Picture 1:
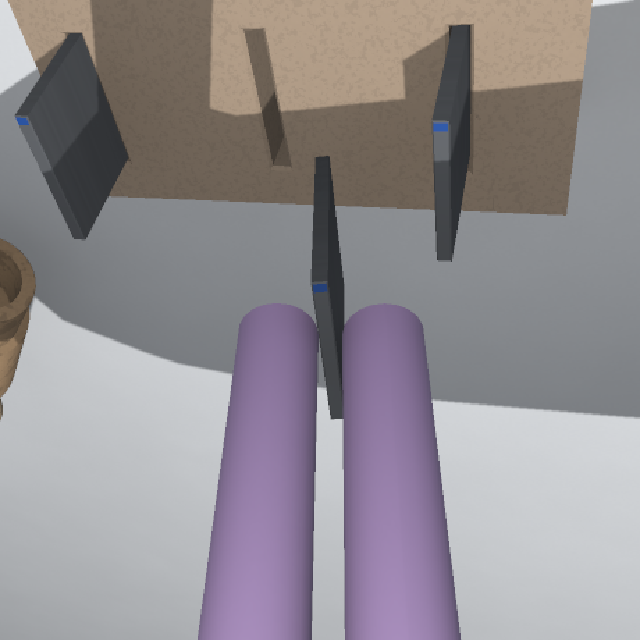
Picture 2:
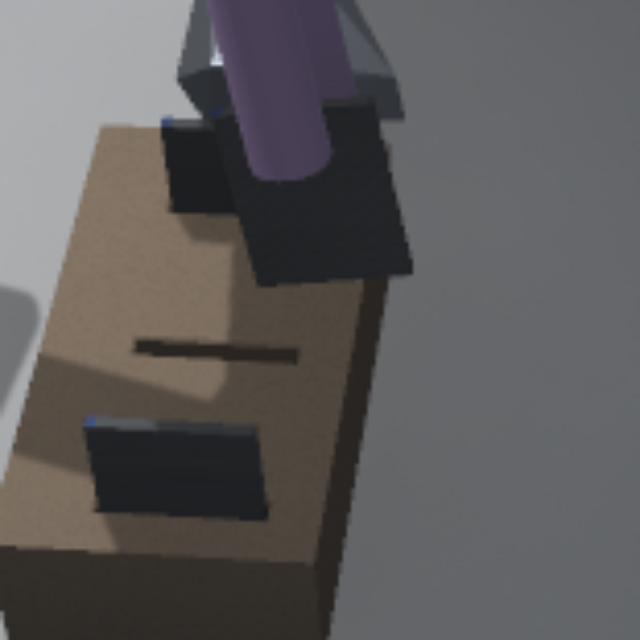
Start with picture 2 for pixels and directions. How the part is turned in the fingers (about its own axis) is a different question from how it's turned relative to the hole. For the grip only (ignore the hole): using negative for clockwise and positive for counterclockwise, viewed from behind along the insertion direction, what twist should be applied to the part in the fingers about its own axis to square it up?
-6°
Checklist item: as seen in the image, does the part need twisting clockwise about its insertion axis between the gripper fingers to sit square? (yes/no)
Yes
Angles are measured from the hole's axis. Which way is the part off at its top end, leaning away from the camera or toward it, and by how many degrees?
Away from the camera, 15°
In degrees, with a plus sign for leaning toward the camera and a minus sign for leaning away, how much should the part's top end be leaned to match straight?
+15°
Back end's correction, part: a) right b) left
a
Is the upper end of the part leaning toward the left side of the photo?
Yes
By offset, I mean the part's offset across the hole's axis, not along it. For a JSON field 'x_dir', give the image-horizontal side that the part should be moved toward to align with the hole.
left
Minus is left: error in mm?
18.8 mm
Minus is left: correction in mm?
-18.8 mm
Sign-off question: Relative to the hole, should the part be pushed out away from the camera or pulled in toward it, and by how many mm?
In toward the camera, 5.0 mm
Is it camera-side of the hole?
No.
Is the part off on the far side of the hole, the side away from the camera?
Yes
